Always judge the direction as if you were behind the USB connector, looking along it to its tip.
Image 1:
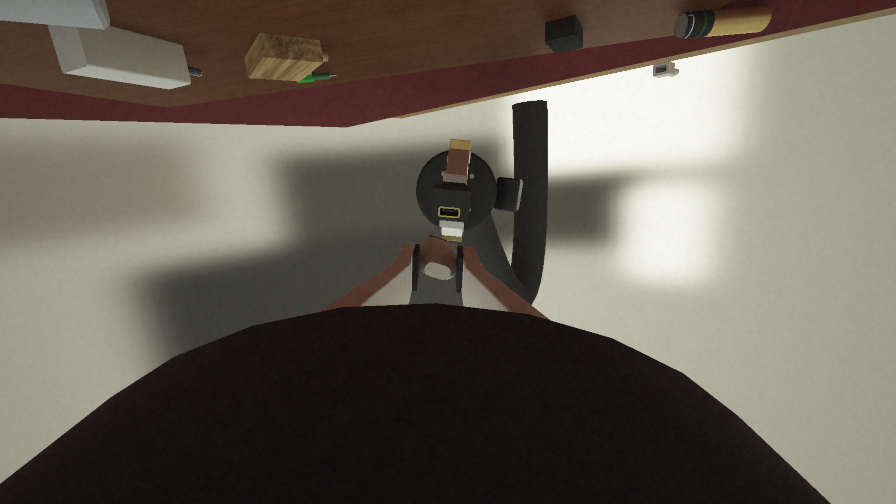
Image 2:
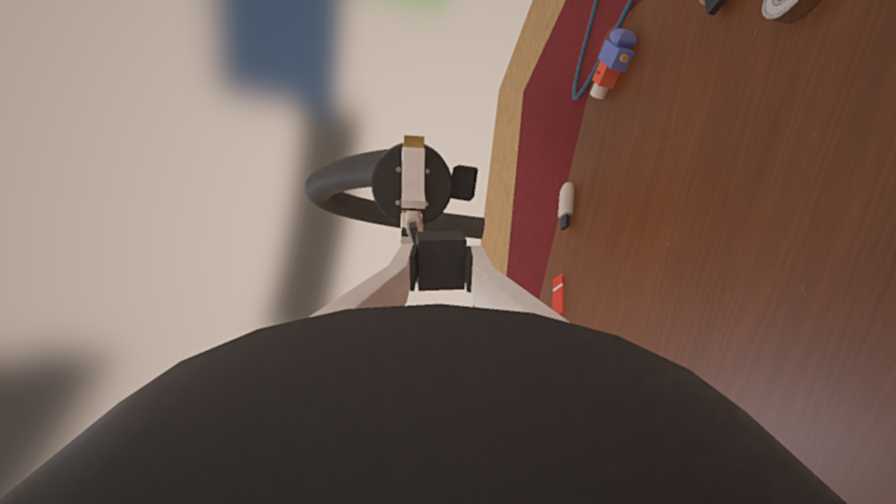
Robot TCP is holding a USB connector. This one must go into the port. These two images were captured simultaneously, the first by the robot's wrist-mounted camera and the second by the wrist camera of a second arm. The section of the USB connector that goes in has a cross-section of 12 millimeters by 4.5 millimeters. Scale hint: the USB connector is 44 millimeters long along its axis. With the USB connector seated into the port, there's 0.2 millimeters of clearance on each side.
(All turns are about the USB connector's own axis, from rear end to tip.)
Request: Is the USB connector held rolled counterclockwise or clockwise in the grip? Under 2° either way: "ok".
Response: Clockwise
